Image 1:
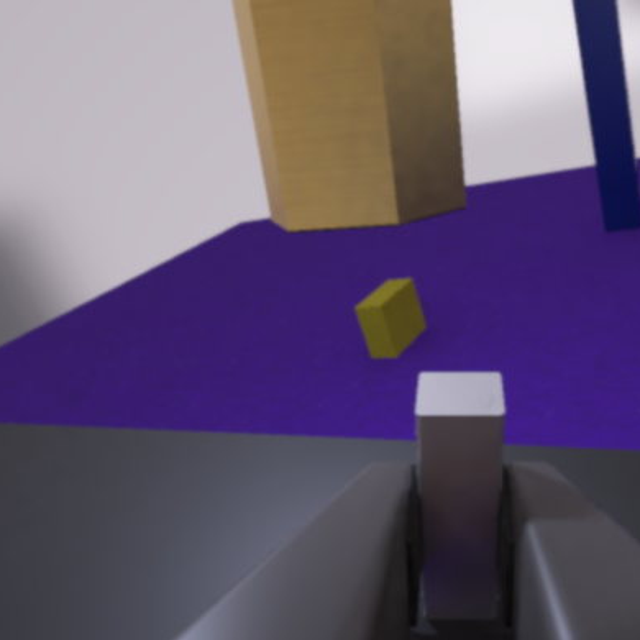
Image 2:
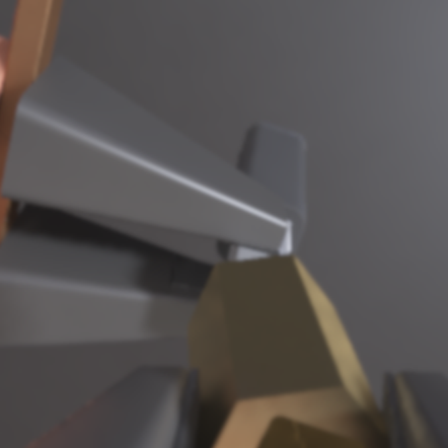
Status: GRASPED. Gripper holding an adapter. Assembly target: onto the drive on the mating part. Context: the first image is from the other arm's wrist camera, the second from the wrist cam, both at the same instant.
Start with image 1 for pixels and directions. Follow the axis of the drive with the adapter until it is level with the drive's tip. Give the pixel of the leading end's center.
(379, 394)
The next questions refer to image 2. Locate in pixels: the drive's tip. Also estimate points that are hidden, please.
(251, 307)
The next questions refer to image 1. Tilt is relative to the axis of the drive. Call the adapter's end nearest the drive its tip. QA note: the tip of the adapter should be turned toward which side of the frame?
Left
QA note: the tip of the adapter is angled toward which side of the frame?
Right
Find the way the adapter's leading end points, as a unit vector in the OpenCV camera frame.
[0.08, 0.92, 0.38]
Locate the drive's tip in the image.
(460, 392)
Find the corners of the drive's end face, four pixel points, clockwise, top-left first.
(419, 372), (500, 372), (505, 415), (415, 415)
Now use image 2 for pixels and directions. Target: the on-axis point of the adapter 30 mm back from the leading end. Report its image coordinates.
(283, 405)
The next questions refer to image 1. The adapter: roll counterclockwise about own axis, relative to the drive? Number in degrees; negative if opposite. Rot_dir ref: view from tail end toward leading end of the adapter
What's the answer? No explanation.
-6
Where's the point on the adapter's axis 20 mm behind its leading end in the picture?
(345, 41)
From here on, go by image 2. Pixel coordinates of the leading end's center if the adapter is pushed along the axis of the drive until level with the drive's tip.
(266, 257)
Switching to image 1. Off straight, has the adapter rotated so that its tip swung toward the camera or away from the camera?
Toward the camera
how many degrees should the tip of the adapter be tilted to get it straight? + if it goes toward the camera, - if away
-8°
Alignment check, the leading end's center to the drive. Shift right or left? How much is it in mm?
right, 12 mm
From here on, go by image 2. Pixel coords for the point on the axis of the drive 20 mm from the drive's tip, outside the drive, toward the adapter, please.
(244, 353)
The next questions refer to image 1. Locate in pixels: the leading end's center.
(366, 215)
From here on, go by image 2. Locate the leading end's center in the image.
(260, 316)
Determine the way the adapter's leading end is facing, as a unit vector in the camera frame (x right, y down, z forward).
[-0.14, -0.41, 0.90]
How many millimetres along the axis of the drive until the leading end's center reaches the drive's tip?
27 mm
